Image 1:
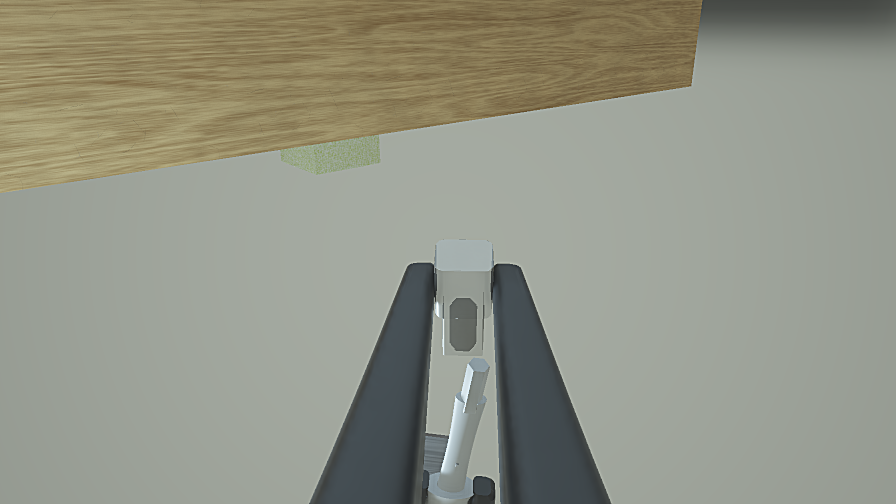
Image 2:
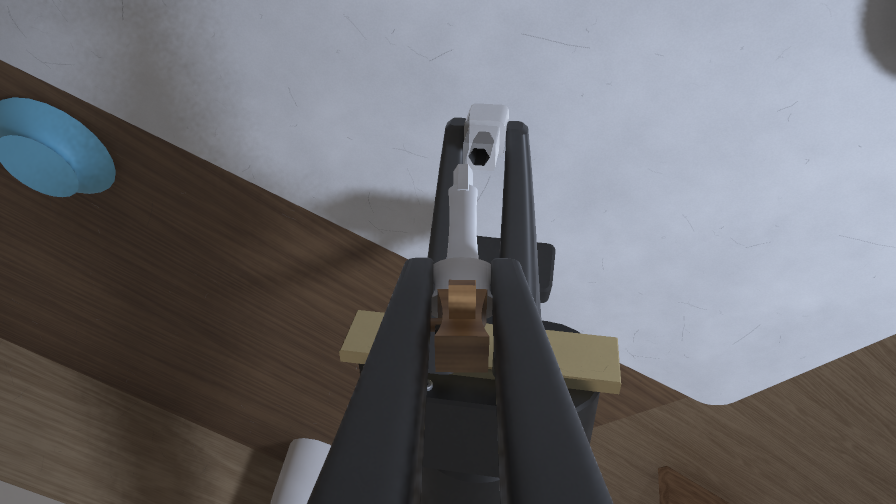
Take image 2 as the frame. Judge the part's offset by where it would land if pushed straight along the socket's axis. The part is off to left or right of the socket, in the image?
Left
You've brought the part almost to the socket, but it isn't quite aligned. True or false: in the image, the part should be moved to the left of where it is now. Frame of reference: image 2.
False
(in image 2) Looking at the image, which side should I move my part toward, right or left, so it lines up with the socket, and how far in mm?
Right, 3.0 mm
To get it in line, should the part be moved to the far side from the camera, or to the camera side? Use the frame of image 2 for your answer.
To the camera side, 2.9 mm.
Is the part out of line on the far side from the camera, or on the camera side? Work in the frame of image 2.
On the far side from the camera, 2.9 mm.
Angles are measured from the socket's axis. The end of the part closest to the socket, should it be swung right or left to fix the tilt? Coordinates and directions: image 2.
It should be swung right.
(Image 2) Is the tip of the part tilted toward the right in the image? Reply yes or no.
no
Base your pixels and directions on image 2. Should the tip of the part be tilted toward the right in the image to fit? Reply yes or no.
yes
